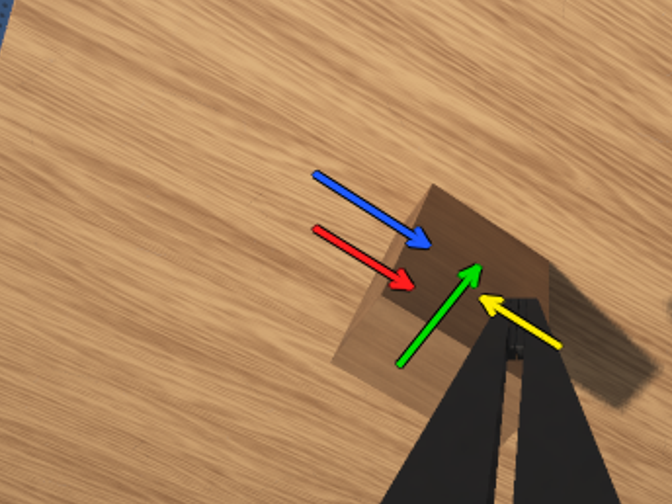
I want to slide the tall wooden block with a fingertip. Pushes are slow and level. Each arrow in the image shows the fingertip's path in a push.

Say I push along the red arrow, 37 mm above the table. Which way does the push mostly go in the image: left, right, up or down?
right

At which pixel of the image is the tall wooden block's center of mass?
(459, 302)

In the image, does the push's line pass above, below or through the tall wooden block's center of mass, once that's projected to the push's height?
Below it

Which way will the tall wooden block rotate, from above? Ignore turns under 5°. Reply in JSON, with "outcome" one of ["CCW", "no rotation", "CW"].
{"outcome": "CCW"}
